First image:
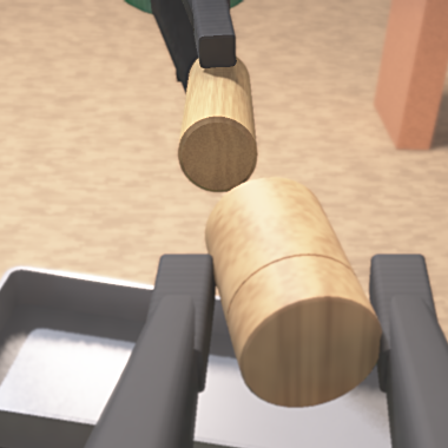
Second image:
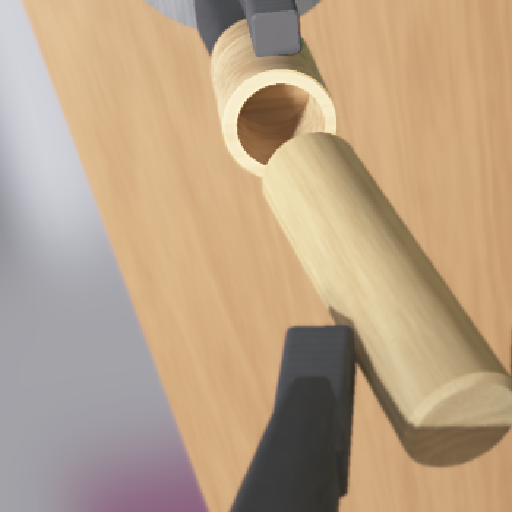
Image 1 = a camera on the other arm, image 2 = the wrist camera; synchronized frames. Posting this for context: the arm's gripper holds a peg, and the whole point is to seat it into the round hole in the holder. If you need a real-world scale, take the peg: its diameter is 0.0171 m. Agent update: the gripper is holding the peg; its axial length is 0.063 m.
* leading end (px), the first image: (217, 156)
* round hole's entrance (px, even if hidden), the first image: (265, 229)
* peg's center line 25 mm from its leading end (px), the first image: (218, 121)
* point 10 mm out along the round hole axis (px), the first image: (254, 201)
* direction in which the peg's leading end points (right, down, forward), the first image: [0.07, 0.48, -0.87]
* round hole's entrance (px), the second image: (281, 126)
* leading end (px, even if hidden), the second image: (309, 173)
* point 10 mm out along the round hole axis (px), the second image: (287, 146)
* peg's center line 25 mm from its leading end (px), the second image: (361, 258)
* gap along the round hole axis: 31.0 mm
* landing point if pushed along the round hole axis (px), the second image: (286, 108)
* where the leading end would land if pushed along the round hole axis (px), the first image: (245, 238)
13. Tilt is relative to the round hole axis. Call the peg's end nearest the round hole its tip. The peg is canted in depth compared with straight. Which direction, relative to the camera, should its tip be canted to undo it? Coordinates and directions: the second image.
Away from the camera
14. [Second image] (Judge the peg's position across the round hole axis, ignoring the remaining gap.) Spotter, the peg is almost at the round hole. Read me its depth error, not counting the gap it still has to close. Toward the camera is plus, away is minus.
+3.3 mm
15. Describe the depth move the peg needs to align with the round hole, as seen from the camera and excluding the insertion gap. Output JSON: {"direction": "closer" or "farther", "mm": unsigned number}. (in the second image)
{"direction": "farther", "mm": 3.3}
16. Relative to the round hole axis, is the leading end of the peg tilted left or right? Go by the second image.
left
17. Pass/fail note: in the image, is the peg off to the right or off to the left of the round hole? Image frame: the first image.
Off to the left
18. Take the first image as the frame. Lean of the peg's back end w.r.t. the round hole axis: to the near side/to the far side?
far side
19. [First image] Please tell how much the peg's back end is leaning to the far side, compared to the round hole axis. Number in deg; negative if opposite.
12
